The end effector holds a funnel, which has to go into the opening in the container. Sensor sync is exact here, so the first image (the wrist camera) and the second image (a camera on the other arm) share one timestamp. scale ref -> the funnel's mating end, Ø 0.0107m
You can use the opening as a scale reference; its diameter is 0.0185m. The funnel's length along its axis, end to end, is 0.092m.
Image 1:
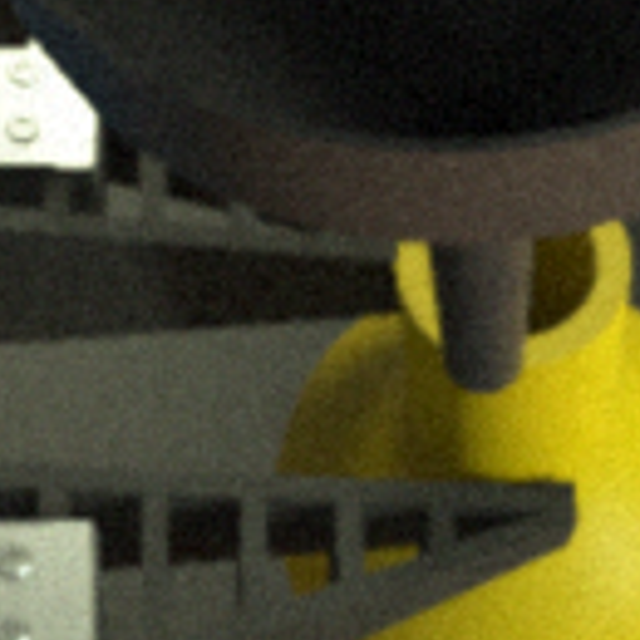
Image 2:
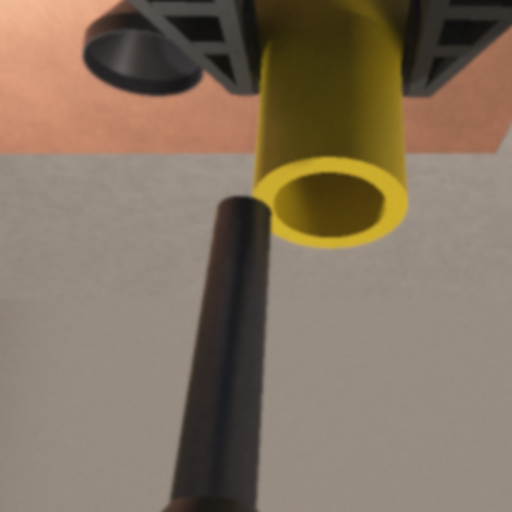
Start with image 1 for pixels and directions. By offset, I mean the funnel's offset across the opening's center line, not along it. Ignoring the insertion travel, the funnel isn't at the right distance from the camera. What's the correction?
Move it farther from the camera.
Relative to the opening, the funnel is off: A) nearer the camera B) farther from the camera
A
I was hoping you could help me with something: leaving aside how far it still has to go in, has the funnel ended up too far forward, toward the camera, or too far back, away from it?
forward
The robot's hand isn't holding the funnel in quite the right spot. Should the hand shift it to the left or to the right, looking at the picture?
It should shift it to the right.
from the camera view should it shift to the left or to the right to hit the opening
to the right
